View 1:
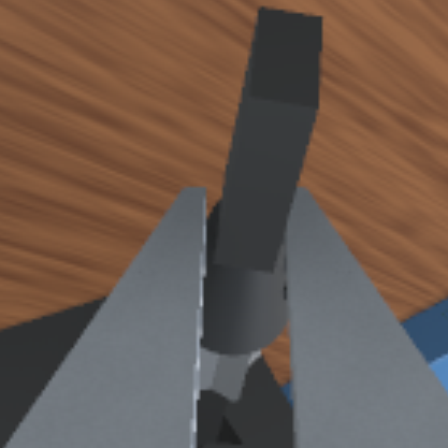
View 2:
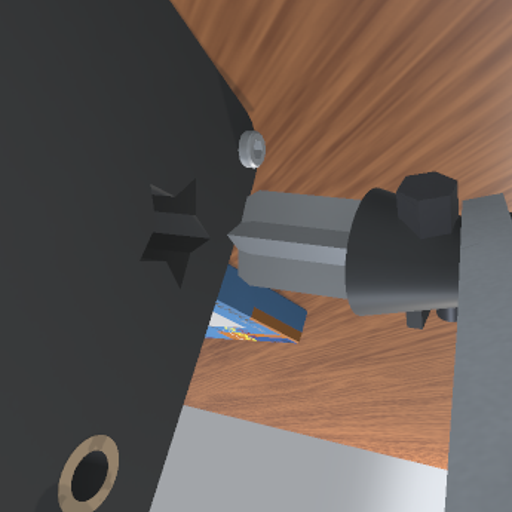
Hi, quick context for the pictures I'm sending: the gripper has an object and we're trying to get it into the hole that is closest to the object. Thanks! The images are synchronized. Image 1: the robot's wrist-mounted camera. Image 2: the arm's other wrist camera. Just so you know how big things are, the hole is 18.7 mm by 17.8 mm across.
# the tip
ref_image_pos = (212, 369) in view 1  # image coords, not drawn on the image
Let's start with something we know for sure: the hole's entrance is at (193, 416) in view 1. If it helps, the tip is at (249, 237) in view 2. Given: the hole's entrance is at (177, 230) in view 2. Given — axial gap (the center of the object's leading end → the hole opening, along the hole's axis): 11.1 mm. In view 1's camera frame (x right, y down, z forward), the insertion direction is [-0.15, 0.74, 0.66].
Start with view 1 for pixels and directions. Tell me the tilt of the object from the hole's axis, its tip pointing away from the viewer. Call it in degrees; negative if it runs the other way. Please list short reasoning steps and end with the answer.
If it were straight, the object would be seen about 33° from end-on
It's seen about 32° from end-on
Its tail end leans 33 - 32 = 1° toward the viewer, so its tip points away from the viewer
Answer: 1
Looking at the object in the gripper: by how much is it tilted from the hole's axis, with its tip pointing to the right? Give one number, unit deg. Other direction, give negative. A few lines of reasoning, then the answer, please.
Tip at (212, 369)
50 mm back along its center line: (259, 174)
If it were straight, that would be at (260, 167)
The difference has a component of 0.3 px to the right
At about 7.28 px/mm, that's 0.3 / 7.28 = 0.0 mm
Its tail end leans asin(0.0 / 50) = 0° that way
Answer: 0
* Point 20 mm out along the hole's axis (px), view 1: (208, 350)
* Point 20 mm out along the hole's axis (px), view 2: (291, 242)
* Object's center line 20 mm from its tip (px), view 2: (366, 251)
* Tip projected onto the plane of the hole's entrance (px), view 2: (188, 230)
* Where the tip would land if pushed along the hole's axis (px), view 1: (204, 404)
